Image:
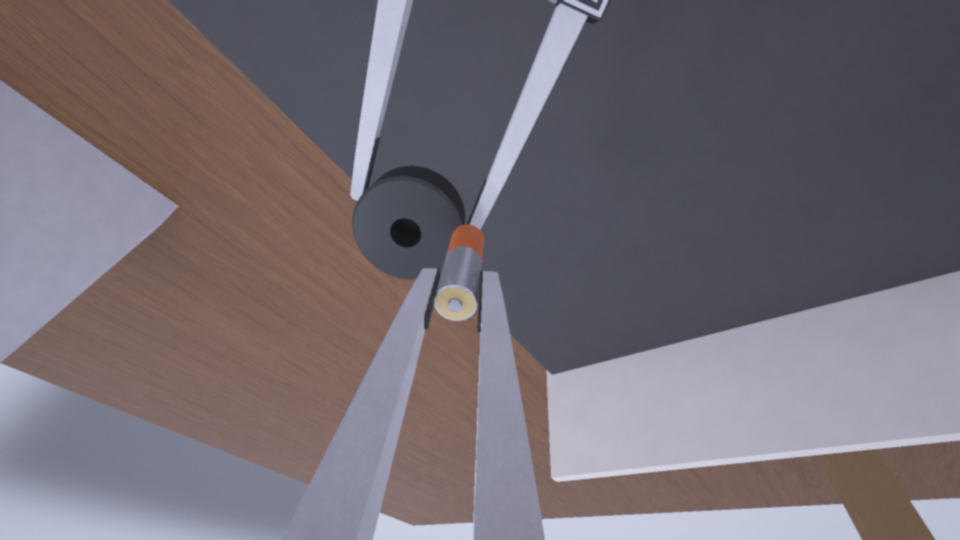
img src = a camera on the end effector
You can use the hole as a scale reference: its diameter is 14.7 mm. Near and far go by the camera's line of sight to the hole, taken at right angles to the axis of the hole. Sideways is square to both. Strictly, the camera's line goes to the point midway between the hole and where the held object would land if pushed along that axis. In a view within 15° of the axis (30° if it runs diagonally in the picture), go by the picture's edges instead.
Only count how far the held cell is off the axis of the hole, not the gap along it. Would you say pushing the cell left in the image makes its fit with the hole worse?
No

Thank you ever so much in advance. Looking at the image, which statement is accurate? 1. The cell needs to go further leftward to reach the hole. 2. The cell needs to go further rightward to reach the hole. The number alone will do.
1

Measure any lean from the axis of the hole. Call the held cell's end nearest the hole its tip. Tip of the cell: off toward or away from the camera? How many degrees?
Toward, 2°
